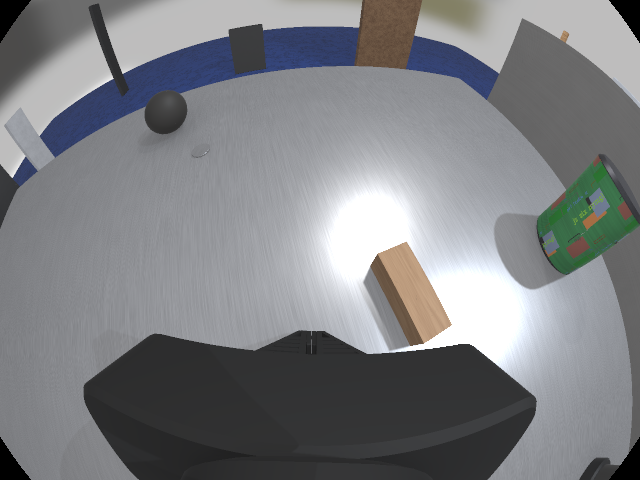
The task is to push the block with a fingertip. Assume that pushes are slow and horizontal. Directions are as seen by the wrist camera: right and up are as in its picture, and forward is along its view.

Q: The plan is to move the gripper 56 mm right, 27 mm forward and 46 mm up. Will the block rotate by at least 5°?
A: Yes

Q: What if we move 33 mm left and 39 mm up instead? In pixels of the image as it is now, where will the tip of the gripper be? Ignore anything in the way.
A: [247, 265]

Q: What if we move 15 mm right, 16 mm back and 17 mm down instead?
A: [340, 379]

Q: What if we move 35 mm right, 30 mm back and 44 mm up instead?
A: [399, 259]

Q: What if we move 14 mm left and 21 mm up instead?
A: [284, 299]

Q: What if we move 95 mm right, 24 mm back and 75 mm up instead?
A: [498, 194]
